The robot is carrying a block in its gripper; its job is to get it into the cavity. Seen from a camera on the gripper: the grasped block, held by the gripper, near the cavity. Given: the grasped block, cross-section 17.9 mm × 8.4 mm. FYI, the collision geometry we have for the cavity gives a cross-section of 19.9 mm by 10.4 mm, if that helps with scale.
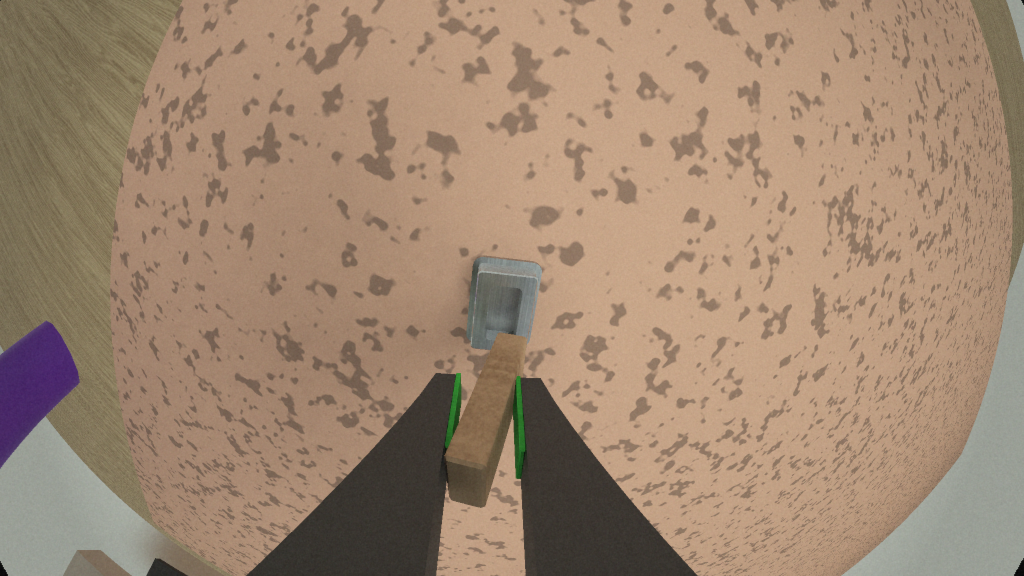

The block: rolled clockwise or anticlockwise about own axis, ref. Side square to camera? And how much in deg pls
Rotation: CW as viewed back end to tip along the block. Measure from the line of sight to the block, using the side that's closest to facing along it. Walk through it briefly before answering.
Across its tip, its midline runs from (499, 355) to (522, 359)
Square to the camera, that would run from (499, 354) to (522, 361)
So it's rolled about 11° anticlockwise
Answer: 11° anticlockwise
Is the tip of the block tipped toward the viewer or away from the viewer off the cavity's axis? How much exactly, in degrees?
4° toward
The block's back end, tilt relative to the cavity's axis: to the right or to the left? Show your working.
Tip at (510, 357)
30 mm back along its center line: (483, 435)
If it were straight, that would be at (515, 431)
The difference has a component of 32.2 px to the left
At about 4.42 px/mm, that's 32.2 / 4.42 = 7.3 mm
Its back end leans asin(7.3 / 30) = 14° that way, so its tip points to the right
Answer: left
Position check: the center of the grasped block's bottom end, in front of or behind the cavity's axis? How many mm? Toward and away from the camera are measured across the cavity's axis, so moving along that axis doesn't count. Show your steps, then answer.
Tip at (510, 357), cavity at (502, 315)
Gap along the axis ≈ 16.6 mm
Pushed straight in, it lands at (509, 329)
Its miss has a component of 15.1 px away from the viewer
Scale that way ≈ 2.67 px/mm
Offset = 15.1 / 2.67 = 5.7 mm
Answer: 5.7 mm behind
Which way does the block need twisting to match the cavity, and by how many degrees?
Clockwise, 4°
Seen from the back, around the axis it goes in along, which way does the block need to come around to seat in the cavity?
Clockwise
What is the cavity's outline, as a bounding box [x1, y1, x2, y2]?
[484, 285, 523, 342]
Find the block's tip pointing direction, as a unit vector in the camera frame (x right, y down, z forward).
[0.21, -0.43, 0.88]
